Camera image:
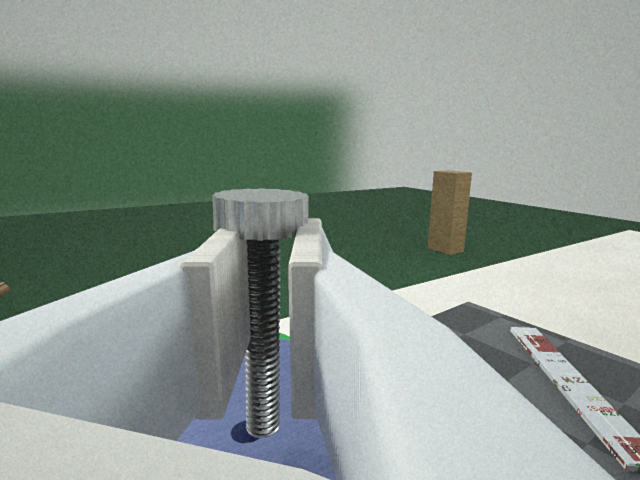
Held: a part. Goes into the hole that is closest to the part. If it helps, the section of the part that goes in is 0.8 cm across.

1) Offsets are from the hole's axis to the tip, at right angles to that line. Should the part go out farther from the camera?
Yes
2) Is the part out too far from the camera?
No
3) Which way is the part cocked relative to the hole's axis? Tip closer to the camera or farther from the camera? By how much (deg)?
0°
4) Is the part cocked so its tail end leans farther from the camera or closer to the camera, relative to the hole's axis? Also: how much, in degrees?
0°
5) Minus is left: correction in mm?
-3.8 mm
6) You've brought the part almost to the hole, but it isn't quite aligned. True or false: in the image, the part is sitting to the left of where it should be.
False
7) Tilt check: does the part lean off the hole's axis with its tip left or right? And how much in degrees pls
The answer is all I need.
1° left
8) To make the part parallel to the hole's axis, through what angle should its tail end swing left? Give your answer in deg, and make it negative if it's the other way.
+1
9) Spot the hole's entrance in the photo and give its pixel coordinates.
[247, 431]
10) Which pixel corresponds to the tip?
[262, 427]
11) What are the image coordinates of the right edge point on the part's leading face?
[279, 425]
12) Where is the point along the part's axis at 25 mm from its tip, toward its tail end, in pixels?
[262, 330]
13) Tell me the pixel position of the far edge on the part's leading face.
[262, 416]
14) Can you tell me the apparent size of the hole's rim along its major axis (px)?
34
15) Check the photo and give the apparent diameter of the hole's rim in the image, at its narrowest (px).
23
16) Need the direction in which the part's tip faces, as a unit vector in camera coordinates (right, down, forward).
[-0.03, 0.97, 0.25]
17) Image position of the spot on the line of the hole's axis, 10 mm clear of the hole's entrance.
[246, 397]
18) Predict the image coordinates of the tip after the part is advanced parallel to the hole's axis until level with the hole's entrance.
[263, 452]
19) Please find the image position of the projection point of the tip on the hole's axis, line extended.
[246, 407]
